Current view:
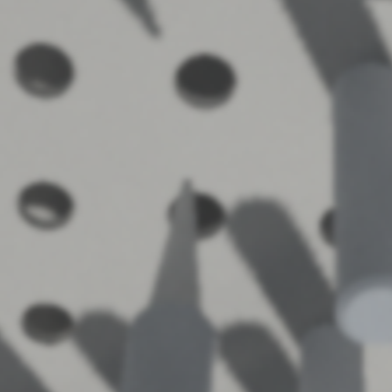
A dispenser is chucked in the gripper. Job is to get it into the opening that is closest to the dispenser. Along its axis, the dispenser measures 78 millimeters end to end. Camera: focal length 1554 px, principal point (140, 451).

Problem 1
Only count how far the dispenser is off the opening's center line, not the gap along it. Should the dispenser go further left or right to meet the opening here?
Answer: right
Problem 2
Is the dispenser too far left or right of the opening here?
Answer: left
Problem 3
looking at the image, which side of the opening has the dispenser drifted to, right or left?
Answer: left
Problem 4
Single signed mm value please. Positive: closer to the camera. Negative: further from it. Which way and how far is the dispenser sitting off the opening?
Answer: -3
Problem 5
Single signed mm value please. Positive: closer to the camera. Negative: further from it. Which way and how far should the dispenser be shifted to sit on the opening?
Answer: 3
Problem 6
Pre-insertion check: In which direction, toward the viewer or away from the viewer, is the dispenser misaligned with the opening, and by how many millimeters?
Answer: Away from the viewer, 3 mm
